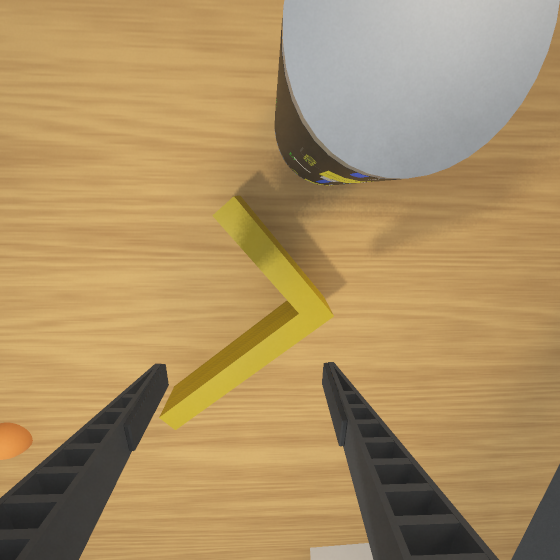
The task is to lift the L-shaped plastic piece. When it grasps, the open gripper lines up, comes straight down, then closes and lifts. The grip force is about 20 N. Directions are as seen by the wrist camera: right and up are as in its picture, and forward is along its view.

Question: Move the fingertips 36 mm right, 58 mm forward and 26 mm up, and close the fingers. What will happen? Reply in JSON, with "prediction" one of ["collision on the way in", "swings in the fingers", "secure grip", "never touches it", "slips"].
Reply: {"prediction": "never touches it"}

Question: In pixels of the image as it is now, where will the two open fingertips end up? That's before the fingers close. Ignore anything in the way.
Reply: (259, 304) and (361, 304)

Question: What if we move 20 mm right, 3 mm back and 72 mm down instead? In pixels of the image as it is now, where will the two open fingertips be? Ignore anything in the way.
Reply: (210, 545) and (368, 539)

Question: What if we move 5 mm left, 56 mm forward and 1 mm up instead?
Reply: (196, 341) and (301, 340)

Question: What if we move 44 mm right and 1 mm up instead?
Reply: (268, 371) and (420, 369)
